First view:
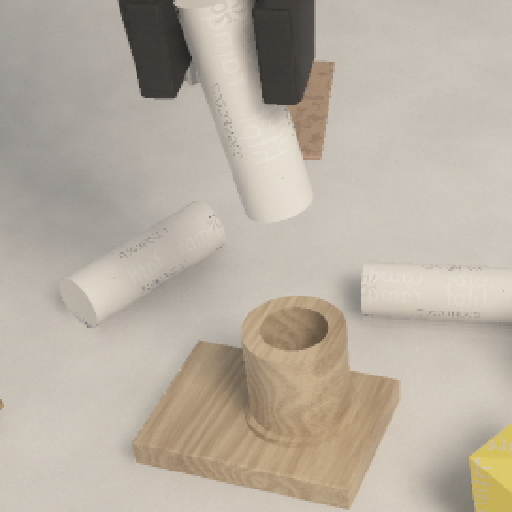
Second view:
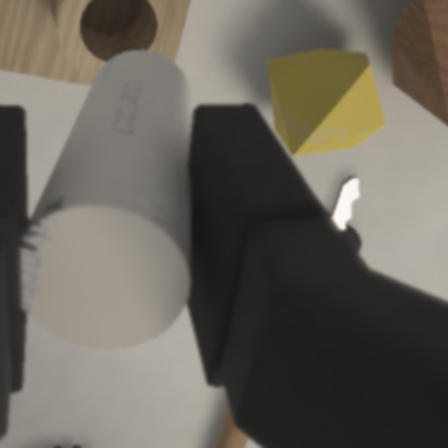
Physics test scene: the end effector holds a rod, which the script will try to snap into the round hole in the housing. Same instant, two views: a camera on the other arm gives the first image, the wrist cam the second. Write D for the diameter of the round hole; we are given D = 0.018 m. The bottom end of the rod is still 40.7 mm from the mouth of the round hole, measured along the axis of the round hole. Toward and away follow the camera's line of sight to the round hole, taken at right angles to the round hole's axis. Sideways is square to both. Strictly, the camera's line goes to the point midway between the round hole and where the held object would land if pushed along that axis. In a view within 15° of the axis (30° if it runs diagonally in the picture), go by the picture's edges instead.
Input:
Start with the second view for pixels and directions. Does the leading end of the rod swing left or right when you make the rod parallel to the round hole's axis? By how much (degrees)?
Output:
left, 10.0°
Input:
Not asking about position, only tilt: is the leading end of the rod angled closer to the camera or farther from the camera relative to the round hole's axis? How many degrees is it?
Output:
farther, 5.6°
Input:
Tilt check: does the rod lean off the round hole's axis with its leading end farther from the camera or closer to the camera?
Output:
farther
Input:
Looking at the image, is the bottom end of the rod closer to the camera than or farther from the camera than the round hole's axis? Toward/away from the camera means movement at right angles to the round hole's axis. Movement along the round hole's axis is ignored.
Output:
farther
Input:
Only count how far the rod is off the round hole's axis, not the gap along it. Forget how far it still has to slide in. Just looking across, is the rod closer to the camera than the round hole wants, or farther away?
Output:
farther away
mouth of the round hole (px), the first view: (293, 328)
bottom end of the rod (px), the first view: (279, 202)
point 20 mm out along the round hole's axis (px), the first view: (287, 267)
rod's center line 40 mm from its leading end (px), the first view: (229, 47)
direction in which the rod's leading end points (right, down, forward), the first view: [0.19, 0.72, 0.66]
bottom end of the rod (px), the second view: (140, 98)
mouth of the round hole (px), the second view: (118, 26)
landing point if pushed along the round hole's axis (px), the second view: (118, 34)
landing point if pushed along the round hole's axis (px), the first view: (292, 333)
